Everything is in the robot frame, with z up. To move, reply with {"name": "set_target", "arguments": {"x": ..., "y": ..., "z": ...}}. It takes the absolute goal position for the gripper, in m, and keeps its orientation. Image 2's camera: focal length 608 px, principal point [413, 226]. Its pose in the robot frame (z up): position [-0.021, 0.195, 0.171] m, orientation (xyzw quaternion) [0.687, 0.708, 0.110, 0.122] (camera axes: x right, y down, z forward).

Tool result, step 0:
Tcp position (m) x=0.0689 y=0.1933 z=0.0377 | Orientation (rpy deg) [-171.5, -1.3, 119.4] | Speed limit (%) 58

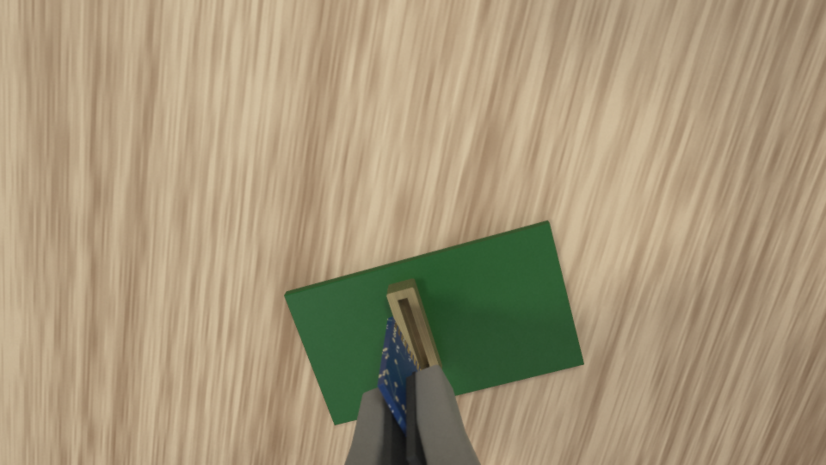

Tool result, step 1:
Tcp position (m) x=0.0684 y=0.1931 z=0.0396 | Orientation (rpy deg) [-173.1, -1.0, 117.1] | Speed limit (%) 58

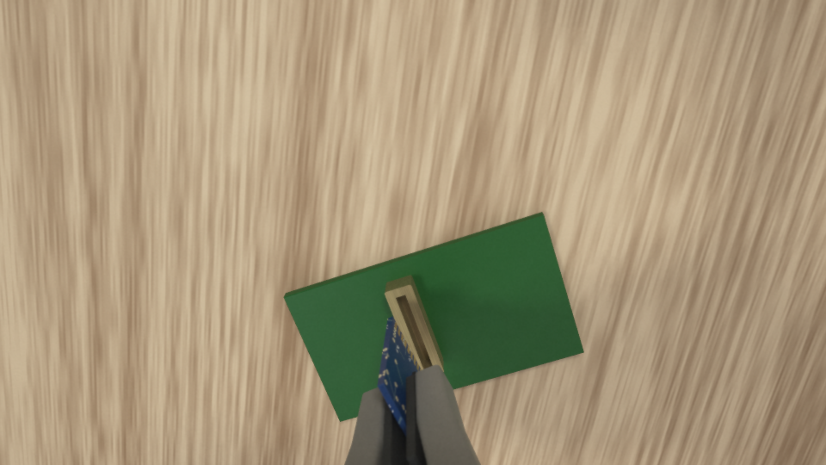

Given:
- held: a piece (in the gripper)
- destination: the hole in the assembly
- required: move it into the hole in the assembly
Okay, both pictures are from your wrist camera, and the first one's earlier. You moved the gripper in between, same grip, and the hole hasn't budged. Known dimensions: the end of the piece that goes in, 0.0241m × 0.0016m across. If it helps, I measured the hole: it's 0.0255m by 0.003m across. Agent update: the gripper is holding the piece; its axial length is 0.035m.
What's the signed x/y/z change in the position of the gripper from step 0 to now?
x=-0.0005 y=-0.0002 z=0.0019
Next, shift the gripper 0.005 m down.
{"name": "set_target", "arguments": {"x": 0.0684, "y": 0.1931, "z": 0.0346}}
